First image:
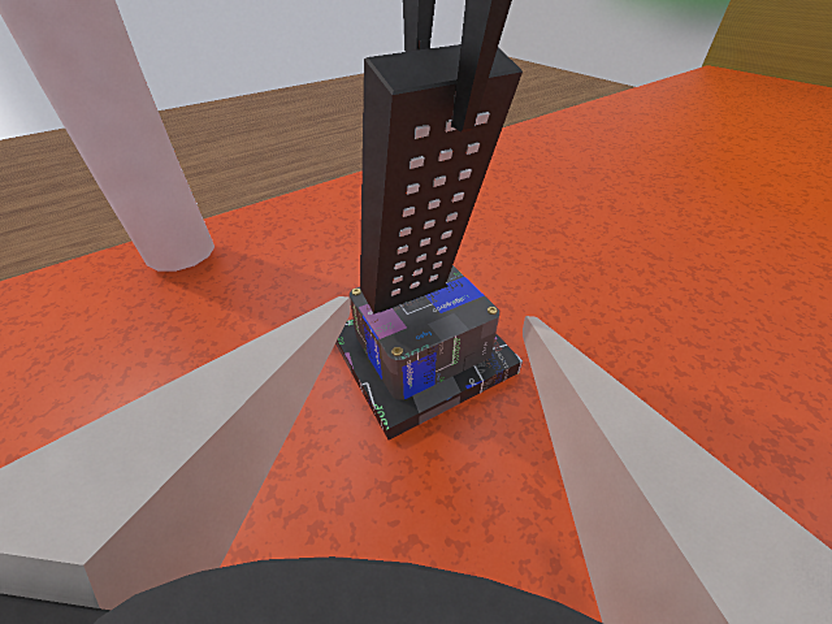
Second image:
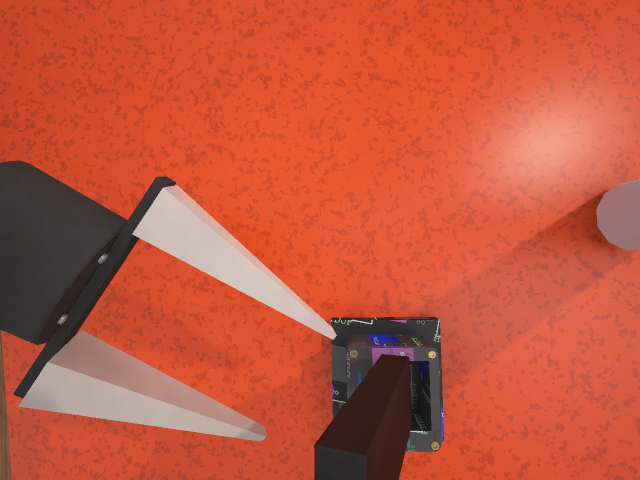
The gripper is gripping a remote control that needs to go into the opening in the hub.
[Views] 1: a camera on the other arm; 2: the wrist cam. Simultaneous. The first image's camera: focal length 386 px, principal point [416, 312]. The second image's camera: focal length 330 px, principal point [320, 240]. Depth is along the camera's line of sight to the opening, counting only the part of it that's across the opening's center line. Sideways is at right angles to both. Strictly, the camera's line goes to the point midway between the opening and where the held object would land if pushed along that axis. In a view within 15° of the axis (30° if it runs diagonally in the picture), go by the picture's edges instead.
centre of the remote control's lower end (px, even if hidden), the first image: [403, 288]
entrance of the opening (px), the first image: [407, 289]
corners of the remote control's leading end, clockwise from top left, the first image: [361, 289], [429, 265], [443, 286], [374, 313]
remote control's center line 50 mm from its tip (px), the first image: [414, 231]
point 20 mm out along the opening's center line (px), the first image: [406, 264]
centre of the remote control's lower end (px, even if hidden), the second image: [396, 389]
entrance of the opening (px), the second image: [414, 395]
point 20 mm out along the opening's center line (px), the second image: [421, 407]
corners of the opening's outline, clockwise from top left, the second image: [398, 360], [429, 360], [431, 430], [400, 430]
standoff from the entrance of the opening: 18 mm
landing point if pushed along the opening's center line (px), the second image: [392, 380]
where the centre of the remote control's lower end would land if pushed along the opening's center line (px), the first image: [404, 309]
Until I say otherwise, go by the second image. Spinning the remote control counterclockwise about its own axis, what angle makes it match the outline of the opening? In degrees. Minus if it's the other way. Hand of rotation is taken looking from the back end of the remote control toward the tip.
0
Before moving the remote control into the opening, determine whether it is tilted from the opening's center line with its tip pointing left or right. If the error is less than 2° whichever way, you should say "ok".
right
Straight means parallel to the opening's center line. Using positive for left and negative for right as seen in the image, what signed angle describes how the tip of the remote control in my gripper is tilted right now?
-16°
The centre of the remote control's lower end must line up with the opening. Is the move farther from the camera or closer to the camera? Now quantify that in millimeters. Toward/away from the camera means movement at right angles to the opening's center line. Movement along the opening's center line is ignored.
farther, 17 mm
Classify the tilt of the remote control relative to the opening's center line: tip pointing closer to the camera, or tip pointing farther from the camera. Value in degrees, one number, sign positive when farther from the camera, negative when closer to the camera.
8
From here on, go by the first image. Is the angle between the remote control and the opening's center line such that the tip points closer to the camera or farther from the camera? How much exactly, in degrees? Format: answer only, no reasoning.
farther, 16°
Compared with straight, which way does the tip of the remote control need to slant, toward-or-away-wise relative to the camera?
Toward the camera
